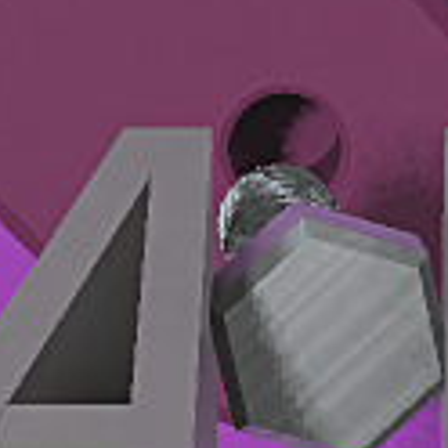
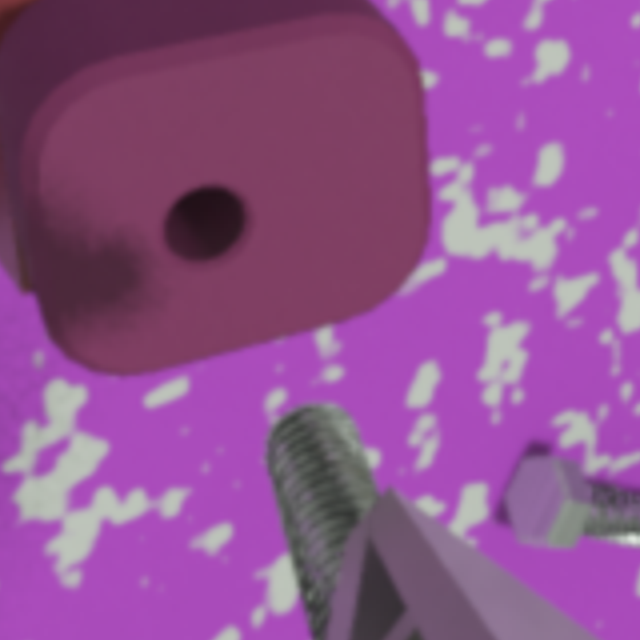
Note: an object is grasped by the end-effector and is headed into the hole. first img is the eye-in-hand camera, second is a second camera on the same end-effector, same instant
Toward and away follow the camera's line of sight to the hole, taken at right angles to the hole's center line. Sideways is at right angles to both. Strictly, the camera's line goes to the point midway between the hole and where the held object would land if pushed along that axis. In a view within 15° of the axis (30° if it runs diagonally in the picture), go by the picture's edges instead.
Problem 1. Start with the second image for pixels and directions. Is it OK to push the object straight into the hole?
No. Tilt the object's back end 7° to the right, pivoting on its tip. Then push it straight in.
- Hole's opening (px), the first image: (284, 150)
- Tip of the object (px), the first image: (278, 222)
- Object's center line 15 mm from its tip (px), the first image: (308, 291)
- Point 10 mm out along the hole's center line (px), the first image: (282, 175)
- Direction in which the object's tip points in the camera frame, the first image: [-0.10, -0.23, 0.97]
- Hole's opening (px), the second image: (206, 227)
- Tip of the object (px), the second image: (309, 438)
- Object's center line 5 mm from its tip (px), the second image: (326, 495)
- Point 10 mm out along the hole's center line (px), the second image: (240, 297)
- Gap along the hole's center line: 26 mm
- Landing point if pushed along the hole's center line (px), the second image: (206, 228)
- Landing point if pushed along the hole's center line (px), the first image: (285, 149)
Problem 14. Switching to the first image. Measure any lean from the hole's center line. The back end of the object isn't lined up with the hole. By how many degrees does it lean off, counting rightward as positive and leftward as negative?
+6°
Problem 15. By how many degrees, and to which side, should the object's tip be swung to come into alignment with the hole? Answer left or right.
6 degrees, right
